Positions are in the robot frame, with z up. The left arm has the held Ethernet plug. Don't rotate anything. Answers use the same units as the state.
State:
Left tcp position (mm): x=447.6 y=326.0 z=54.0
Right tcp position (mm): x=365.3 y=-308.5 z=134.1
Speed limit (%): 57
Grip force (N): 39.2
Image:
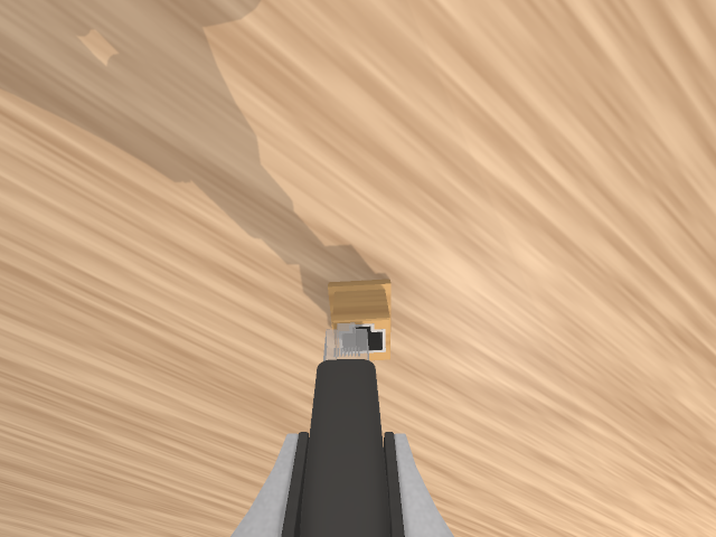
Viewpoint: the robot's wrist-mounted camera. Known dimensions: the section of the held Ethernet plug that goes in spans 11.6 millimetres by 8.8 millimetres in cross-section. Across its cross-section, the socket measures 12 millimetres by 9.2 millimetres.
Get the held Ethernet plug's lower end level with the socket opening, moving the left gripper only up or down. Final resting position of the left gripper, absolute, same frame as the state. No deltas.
x=447.6 y=326.0 z=52.2
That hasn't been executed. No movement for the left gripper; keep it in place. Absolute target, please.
x=447.6 y=326.0 z=54.0
